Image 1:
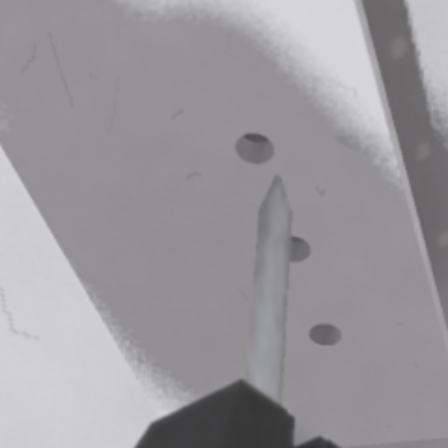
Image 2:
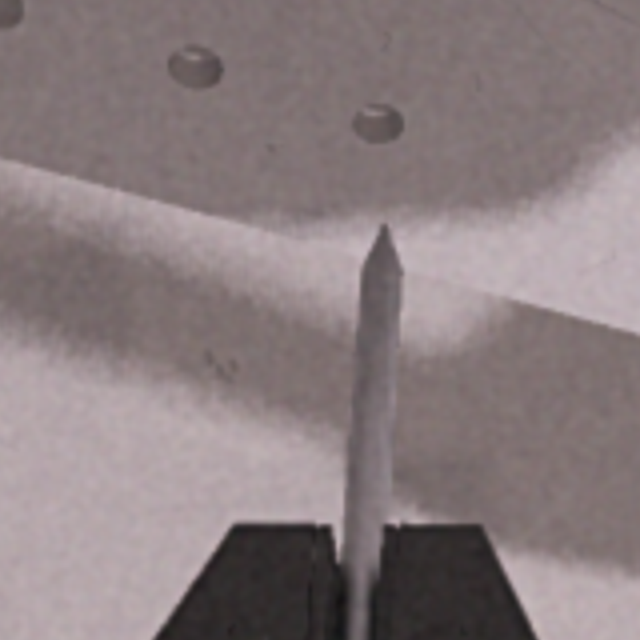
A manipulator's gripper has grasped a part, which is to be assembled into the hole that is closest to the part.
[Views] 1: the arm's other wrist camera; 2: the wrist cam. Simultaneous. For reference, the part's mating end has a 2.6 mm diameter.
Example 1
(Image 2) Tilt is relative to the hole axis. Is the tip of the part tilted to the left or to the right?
The tip is tilted to the right.

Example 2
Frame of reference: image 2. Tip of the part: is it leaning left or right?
Right.

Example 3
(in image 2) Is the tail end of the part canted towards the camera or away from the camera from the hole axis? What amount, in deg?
0.3° away

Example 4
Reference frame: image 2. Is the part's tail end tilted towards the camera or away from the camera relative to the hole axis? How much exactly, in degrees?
0.3° away

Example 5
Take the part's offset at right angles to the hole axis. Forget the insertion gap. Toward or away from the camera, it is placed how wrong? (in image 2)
Too far away from the camera

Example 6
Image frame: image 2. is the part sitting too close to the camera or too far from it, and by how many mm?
too far from the camera, 3 mm
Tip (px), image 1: (277, 176)
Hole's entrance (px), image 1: (254, 148)
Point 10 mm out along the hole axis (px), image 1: (241, 234)
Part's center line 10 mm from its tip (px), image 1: (271, 272)
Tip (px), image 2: (385, 225)
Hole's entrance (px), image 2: (378, 124)
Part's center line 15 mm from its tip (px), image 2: (373, 412)
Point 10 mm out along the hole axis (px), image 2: (381, 240)
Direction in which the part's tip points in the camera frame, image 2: [0.02, -0.86, 0.51]
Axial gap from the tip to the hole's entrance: 5 mm
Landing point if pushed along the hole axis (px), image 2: (383, 164)
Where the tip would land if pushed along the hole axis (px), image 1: (283, 130)

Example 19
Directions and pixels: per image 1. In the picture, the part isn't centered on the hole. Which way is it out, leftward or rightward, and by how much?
Rightward, 2 mm

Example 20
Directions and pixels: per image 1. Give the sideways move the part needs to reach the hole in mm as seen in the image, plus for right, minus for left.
-2 mm

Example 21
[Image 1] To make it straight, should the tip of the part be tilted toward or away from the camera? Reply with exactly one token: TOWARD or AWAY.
AWAY

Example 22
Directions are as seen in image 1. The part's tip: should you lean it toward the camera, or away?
away
